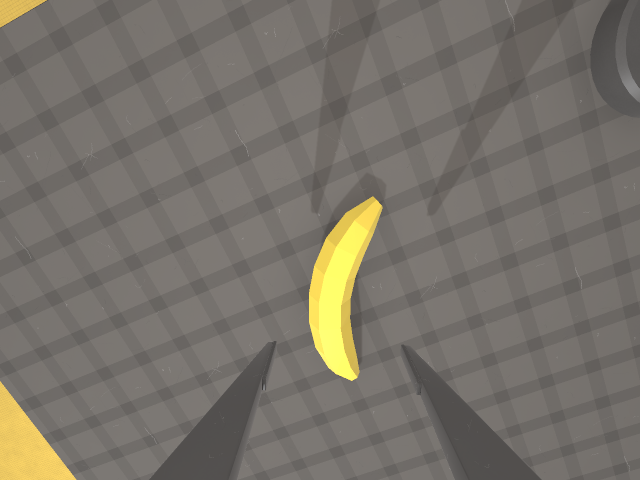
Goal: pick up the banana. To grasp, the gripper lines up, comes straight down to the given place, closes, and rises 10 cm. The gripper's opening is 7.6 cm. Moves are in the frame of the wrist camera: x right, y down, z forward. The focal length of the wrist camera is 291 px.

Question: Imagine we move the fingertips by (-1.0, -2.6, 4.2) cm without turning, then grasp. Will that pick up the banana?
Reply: Yes

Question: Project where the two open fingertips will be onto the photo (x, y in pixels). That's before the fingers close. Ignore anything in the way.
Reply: (271, 292) and (371, 294)

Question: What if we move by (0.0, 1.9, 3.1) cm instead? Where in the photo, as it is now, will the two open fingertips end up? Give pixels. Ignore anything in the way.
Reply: (282, 356) and (388, 359)

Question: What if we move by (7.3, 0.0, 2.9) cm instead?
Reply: (385, 331) and (492, 333)

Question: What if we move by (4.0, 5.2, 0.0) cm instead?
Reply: (341, 430) and (466, 434)

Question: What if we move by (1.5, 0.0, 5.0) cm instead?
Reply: (305, 322) and (402, 325)

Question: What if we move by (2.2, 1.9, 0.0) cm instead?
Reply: (312, 377) and (436, 380)

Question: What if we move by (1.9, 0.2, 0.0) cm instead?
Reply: (308, 349) and (432, 352)

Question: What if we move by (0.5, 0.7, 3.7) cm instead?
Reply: (290, 337) and (392, 340)

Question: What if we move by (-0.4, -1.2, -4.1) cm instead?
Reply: (256, 352) and (417, 356)
